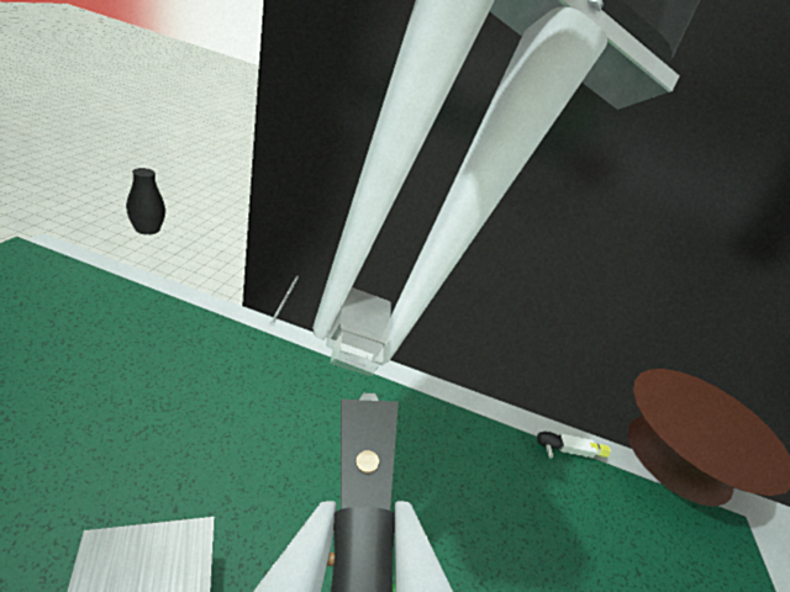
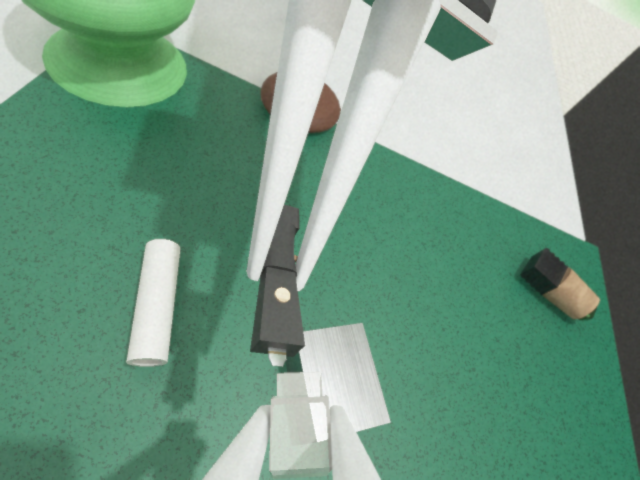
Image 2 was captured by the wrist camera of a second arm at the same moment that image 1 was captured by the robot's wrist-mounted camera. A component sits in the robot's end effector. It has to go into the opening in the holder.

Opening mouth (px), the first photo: [356, 363]
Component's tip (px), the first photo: [369, 393]
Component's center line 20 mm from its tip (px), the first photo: [366, 464]
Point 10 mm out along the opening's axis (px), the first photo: [354, 394]
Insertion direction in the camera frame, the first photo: [-0.01, -0.67, 0.75]
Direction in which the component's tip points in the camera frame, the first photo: [-0.01, -0.68, 0.73]
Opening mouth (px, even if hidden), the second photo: [298, 376]
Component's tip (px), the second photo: [277, 366]
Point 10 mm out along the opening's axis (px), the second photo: [298, 342]
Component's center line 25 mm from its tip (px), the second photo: [277, 293]
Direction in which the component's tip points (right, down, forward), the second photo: [0.07, 0.79, -0.61]
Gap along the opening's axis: 4.6 mm
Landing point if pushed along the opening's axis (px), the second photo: [277, 382]
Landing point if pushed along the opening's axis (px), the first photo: [369, 380]

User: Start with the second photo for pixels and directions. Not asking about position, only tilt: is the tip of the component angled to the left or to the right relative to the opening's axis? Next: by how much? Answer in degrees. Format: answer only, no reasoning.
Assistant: Right, 1°

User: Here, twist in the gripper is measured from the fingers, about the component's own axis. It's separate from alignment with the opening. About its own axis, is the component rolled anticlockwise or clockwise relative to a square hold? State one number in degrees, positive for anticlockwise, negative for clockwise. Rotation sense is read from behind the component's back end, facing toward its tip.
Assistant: -5

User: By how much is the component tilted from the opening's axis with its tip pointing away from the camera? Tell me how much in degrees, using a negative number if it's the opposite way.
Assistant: -1

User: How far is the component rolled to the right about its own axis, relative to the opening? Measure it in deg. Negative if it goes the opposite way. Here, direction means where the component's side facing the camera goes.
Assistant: 22

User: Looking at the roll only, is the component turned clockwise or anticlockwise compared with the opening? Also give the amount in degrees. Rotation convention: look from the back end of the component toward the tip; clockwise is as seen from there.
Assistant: Anticlockwise, 22°

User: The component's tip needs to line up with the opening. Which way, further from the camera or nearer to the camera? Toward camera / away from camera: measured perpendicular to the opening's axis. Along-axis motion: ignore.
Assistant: Nearer

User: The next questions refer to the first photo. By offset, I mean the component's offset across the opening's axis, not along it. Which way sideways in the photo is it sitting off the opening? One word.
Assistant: right

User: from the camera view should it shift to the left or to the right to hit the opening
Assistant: to the left
